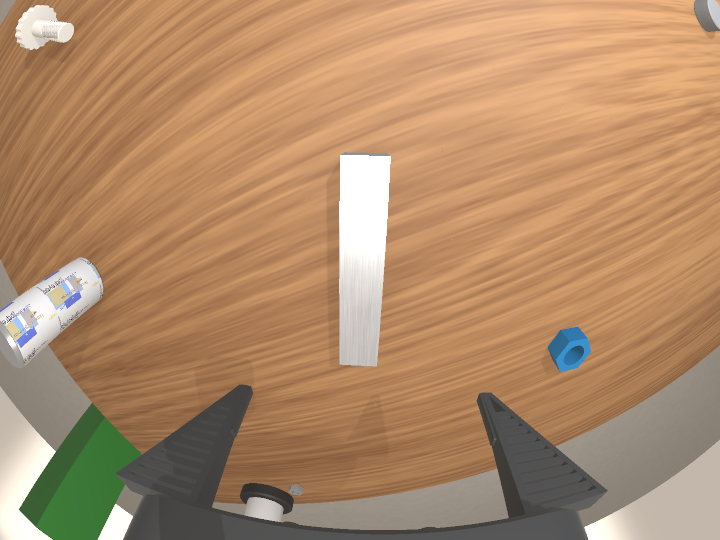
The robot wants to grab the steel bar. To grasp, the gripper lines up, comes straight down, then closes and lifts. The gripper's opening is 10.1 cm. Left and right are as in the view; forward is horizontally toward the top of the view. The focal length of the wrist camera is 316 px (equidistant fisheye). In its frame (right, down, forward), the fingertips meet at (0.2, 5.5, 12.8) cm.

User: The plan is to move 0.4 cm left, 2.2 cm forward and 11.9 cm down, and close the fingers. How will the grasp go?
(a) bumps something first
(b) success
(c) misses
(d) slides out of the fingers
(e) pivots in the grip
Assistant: b

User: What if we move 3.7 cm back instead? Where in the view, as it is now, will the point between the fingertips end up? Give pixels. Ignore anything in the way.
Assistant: (364, 445)

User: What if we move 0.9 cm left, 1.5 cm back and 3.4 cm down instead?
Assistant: (349, 369)

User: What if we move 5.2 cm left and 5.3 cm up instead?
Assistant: (209, 491)

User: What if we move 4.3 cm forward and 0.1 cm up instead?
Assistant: (365, 316)
